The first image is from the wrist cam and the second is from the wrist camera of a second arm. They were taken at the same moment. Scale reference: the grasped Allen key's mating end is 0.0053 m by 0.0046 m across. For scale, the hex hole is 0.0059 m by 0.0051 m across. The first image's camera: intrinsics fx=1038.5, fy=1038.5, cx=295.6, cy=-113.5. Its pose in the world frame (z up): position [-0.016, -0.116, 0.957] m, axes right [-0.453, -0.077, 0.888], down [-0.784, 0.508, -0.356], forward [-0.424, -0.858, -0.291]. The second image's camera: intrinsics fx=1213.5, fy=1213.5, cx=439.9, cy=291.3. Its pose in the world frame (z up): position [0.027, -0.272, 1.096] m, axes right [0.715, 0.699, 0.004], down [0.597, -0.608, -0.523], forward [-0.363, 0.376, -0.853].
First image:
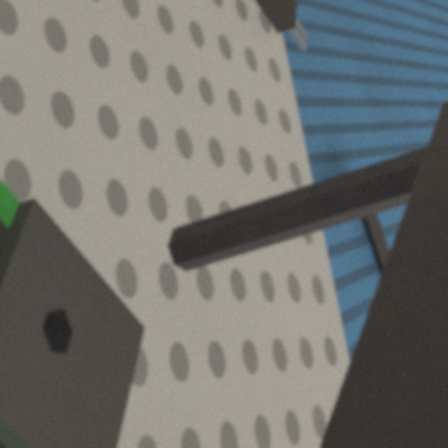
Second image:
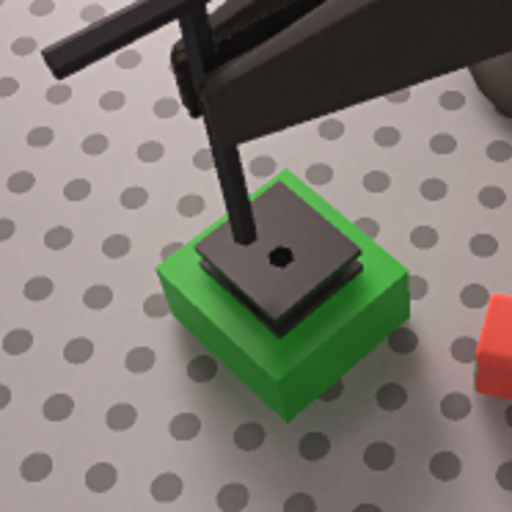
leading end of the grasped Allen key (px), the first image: (177, 250)
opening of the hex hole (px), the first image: (57, 329)
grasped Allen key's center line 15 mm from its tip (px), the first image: (287, 215)
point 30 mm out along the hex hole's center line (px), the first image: (281, 266)
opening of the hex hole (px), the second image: (280, 257)
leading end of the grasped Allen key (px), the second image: (245, 236)
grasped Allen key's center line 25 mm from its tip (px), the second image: (228, 162)
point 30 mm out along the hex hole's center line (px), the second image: (264, 172)
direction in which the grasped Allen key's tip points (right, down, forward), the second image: [-0.01, 0.51, 0.86]
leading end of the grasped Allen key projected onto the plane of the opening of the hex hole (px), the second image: (255, 276)
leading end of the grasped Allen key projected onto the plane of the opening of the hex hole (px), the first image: (74, 281)
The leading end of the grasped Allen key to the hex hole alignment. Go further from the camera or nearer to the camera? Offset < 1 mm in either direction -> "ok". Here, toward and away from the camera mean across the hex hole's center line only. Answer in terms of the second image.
further
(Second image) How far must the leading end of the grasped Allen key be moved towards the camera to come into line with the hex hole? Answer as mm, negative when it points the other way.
-3.5
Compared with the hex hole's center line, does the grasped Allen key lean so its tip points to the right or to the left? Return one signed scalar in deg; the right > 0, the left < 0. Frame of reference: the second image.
0
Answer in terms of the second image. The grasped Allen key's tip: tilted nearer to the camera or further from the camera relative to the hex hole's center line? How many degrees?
1 deg further
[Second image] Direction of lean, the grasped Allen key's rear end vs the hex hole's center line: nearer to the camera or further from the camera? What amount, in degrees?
1 deg nearer
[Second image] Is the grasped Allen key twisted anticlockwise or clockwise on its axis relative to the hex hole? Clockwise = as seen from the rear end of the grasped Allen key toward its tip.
clockwise
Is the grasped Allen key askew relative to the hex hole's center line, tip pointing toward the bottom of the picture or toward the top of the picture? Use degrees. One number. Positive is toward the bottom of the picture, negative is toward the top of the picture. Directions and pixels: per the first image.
1
